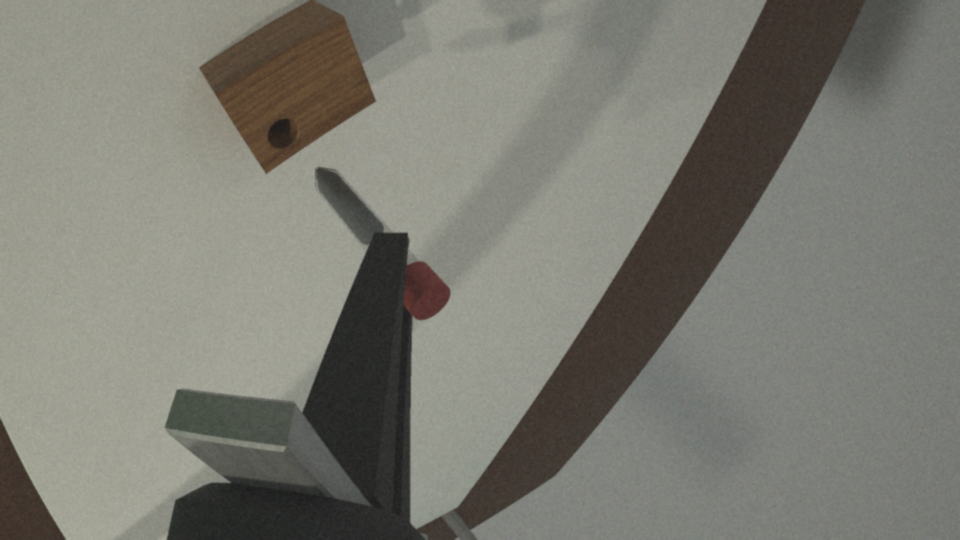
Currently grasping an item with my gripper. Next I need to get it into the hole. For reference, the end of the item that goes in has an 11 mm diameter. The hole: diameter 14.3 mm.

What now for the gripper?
Move the item 1.6 mm left and 1.3 mm towards the camera. Then slide it straight in.
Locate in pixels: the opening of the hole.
[283, 133]
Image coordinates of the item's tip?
[318, 169]
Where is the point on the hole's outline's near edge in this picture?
[274, 123]
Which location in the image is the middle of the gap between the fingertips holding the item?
[395, 252]
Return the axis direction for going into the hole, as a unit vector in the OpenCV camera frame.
[-0.62, -0.60, 0.51]
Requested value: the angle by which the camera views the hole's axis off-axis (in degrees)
32.7°
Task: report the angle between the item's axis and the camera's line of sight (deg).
38.3°
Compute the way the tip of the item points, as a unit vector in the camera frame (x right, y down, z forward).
[-0.61, -0.61, 0.51]
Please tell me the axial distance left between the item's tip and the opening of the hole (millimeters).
34.0 mm
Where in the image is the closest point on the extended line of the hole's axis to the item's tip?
[313, 170]
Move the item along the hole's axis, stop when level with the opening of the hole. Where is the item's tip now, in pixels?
[287, 133]
